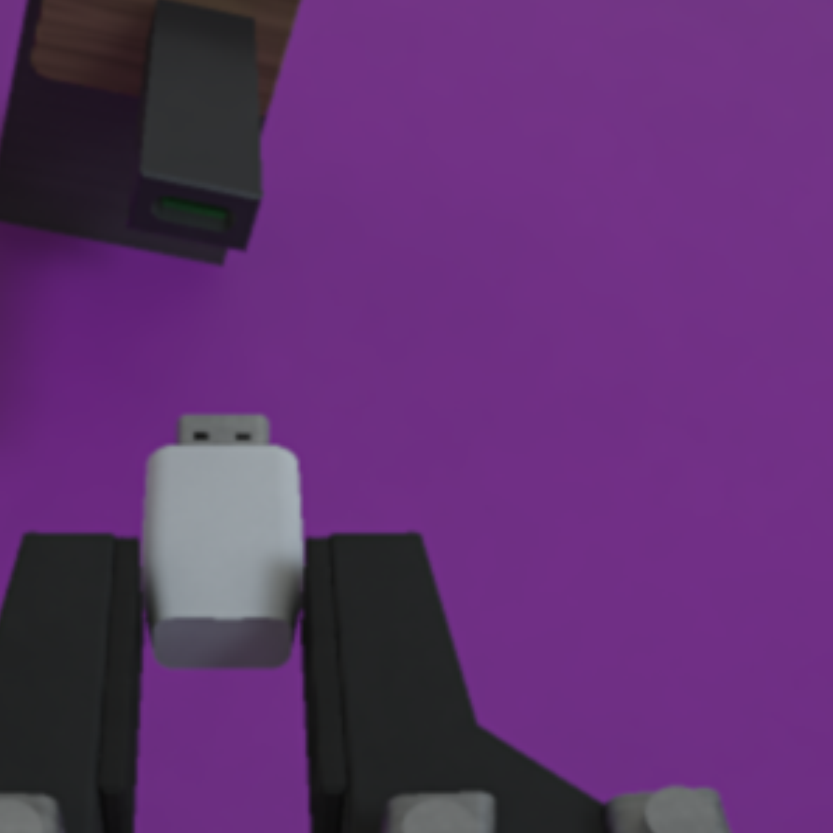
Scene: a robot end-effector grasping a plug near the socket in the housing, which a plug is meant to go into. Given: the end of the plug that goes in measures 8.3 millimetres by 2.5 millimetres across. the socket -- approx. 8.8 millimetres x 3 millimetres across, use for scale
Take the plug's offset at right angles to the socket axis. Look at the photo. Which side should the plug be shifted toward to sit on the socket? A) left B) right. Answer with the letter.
A

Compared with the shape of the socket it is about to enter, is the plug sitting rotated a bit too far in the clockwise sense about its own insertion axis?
No

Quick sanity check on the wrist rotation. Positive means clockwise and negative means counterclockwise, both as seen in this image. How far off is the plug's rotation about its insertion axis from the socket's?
-14°

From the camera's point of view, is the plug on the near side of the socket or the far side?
The far side.

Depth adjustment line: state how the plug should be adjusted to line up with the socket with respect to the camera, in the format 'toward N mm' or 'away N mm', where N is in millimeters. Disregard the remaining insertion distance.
toward 3.5 mm

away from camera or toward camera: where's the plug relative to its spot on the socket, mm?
away from camera, 3.5 mm
